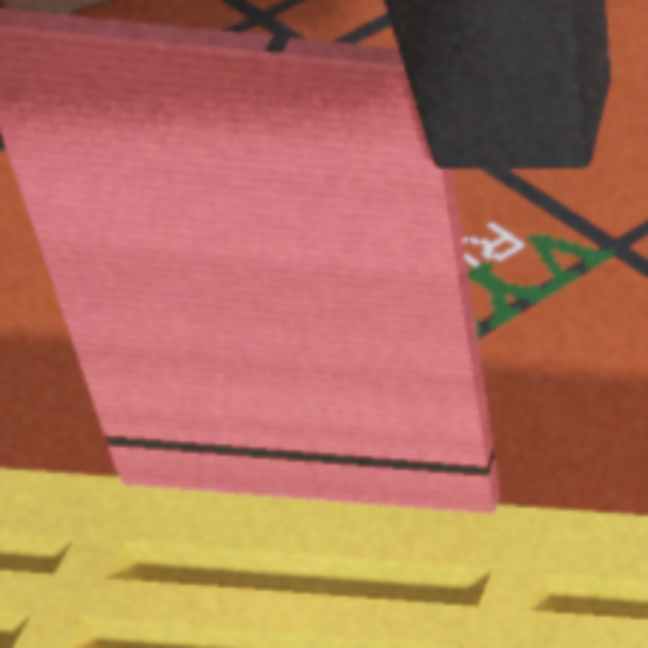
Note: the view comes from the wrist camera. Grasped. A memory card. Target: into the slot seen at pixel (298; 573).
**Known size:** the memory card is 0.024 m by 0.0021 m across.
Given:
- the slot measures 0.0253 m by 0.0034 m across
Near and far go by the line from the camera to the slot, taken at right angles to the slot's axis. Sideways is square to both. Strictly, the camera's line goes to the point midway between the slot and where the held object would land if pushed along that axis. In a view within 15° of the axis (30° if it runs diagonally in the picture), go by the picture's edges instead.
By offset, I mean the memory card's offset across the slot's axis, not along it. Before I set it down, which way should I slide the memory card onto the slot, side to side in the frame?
Left
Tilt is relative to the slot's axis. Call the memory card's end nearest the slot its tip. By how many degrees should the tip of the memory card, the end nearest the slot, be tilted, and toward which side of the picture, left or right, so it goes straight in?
8° to the right
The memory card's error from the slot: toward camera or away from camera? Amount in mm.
Away from camera, 4.2 mm.
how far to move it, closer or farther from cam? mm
closer, 4.2 mm
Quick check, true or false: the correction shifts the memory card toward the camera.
True
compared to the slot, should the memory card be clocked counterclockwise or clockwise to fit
clockwise
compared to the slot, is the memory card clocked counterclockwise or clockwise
counterclockwise
